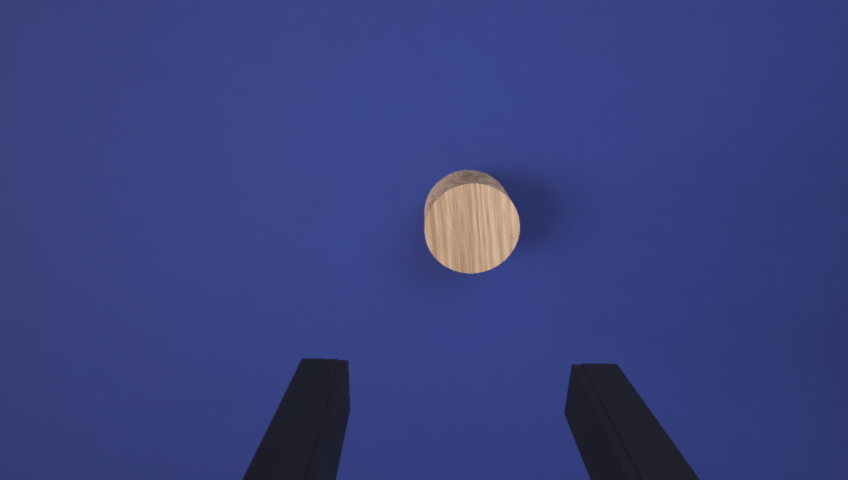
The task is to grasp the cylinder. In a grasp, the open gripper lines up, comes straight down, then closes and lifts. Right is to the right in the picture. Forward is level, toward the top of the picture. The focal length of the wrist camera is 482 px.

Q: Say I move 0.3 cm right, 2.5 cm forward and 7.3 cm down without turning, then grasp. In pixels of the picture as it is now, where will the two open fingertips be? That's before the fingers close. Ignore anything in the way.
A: (382, 198) and (525, 201)

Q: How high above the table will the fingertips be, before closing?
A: 0.8 cm

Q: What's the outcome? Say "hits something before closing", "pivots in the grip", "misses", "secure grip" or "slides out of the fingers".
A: secure grip

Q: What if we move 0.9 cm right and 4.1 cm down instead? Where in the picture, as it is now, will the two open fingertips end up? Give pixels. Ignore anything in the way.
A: (397, 303) and (561, 306)

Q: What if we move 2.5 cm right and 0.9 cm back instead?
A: (454, 416) and (666, 419)

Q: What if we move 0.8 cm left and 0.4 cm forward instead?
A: (315, 369) and (535, 373)

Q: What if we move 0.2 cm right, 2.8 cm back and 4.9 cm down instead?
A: (378, 362) and (525, 365)
